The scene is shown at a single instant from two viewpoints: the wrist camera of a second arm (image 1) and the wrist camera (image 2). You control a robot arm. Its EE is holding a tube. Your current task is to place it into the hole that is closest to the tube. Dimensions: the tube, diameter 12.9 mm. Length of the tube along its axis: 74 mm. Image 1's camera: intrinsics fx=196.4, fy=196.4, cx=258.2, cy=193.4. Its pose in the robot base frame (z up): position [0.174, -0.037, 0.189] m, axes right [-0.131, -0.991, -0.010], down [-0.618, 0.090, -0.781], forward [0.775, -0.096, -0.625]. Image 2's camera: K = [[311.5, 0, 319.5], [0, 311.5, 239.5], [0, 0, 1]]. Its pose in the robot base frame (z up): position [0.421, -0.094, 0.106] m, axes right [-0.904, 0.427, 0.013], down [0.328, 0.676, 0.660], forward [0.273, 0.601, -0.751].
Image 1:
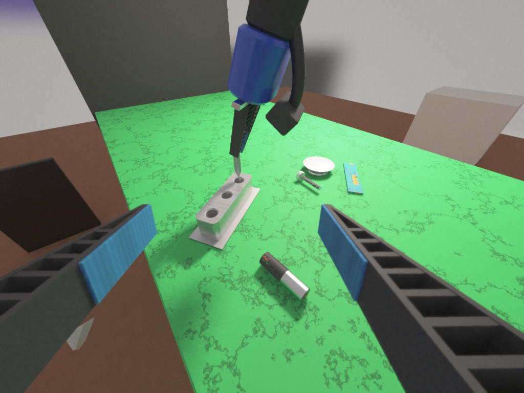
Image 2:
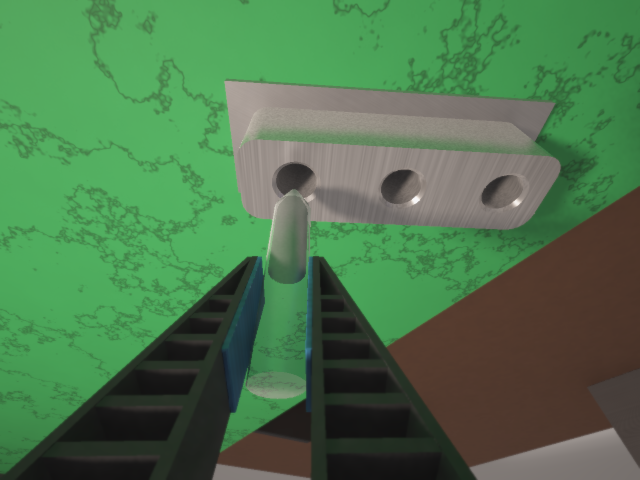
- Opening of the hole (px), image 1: (238, 180)
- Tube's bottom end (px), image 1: (238, 176)
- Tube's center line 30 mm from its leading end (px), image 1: (237, 161)
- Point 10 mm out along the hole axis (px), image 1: (238, 175)
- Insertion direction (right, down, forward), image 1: [0.01, 0.78, 0.62]
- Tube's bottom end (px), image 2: (294, 192)
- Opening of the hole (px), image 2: (296, 184)
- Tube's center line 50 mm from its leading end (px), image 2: (284, 295)
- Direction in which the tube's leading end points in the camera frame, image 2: [-0.01, -0.66, 0.75]
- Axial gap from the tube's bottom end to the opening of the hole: 6 mm
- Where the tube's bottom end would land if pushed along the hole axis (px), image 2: (295, 184)
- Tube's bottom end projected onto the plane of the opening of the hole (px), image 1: (238, 179)
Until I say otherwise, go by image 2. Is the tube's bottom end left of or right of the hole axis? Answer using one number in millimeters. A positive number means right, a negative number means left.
-1
